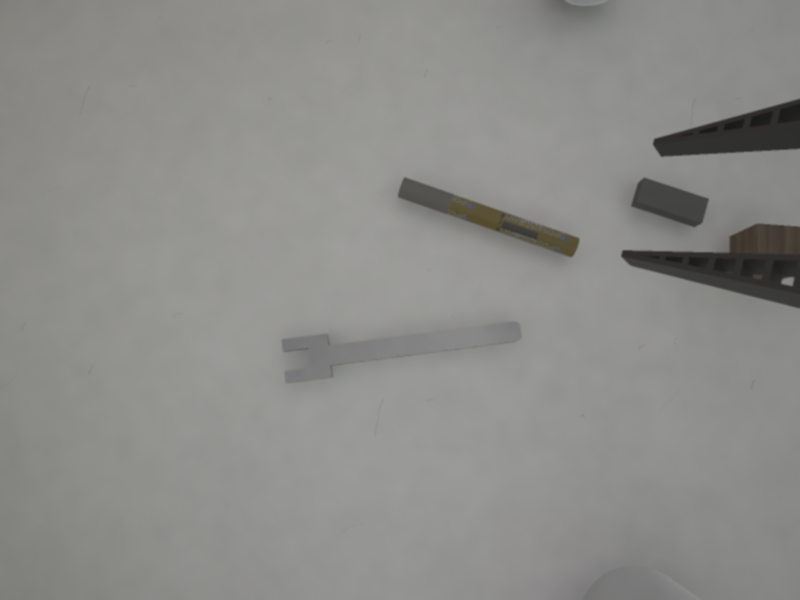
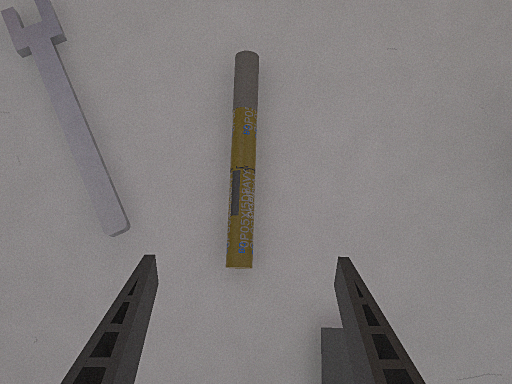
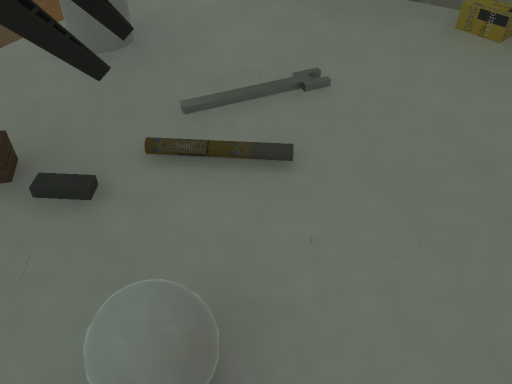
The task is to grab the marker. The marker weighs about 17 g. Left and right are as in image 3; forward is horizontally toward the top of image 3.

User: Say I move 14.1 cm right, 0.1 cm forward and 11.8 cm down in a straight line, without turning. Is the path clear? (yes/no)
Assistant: no
